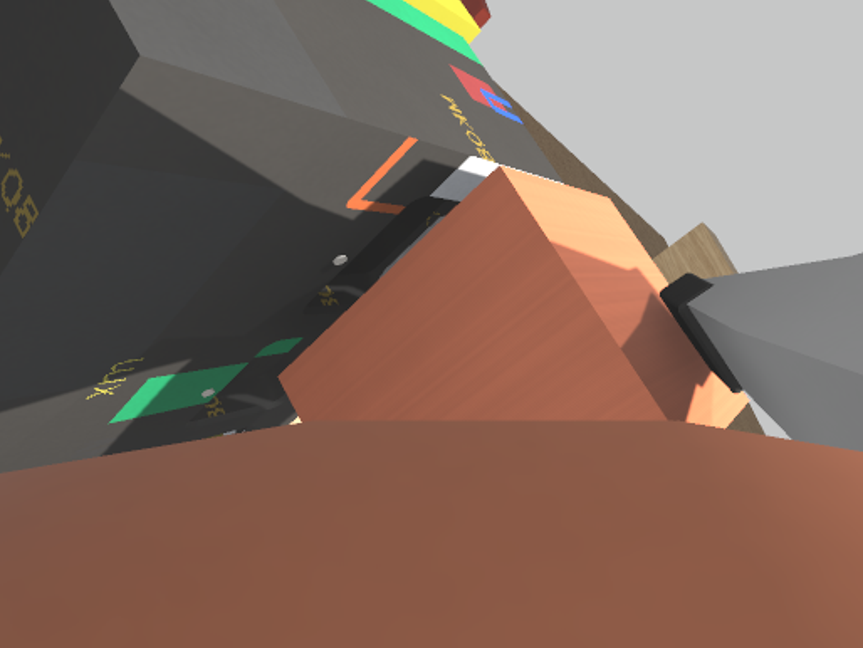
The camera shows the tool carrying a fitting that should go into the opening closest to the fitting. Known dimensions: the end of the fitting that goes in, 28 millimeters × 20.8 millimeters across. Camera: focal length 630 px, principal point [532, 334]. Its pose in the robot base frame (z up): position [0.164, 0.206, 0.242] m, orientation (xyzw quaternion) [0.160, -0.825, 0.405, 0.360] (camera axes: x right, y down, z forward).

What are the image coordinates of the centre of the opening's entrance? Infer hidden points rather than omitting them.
[401, 260]

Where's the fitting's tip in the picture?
[431, 245]

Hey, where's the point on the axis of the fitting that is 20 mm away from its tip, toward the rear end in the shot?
[490, 343]

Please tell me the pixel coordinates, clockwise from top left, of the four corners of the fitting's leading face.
[383, 271], [440, 215], [478, 221], [423, 271]

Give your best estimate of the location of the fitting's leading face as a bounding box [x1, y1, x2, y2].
[383, 215, 478, 271]

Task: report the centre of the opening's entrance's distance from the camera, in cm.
11.0 cm

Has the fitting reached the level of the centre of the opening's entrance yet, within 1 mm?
Yes

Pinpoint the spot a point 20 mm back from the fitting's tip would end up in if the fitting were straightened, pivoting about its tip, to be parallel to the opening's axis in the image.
[492, 342]

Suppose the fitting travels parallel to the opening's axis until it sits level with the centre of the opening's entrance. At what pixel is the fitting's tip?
[430, 244]

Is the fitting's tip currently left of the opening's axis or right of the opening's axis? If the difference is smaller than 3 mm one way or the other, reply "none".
Right

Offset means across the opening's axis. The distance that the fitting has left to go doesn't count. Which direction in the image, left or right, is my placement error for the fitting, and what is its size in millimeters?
Right, 6 mm

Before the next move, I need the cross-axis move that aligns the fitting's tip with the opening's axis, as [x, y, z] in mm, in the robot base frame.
[2.3, 2.6, -4.5]

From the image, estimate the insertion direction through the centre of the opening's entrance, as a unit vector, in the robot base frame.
[0.75, -0.67, 0.00]

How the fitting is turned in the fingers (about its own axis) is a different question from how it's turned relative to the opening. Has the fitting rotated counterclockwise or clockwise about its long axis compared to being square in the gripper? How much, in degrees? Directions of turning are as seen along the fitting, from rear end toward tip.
17.7 deg counterclockwise

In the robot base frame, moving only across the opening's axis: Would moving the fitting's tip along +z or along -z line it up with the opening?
-z

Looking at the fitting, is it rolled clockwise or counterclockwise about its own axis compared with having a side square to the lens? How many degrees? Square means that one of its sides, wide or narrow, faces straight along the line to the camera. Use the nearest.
29.4 deg counterclockwise

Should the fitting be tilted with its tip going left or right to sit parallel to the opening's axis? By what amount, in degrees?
0.7 deg left

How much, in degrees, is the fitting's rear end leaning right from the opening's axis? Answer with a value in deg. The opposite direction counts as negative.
-0.7

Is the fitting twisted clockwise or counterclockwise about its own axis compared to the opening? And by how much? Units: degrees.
0.8 deg counterclockwise

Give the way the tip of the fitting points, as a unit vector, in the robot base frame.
[0.73, -0.68, 0.00]
